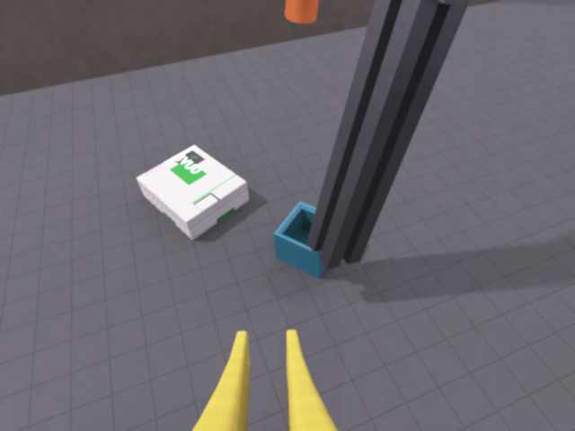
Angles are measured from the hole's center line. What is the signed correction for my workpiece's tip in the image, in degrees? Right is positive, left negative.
10°
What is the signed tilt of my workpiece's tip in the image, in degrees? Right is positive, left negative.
-10°
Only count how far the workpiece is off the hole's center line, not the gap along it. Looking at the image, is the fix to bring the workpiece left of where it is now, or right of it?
The fix is to bring it left.
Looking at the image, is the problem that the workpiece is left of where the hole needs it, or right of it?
It's right of it.
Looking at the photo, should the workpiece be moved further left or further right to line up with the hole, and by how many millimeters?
Further left, 13.3 mm
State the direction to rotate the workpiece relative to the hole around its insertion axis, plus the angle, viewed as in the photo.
counterclockwise, 33°
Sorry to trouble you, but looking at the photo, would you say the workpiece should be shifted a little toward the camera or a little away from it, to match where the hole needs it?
away
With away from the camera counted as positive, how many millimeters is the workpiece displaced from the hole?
-18.3 mm
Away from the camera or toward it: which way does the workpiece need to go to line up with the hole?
away
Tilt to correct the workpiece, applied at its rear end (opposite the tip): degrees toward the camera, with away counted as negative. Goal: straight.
12°
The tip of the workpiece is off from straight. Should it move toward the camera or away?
away
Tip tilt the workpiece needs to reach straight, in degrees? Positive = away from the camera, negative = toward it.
+12°
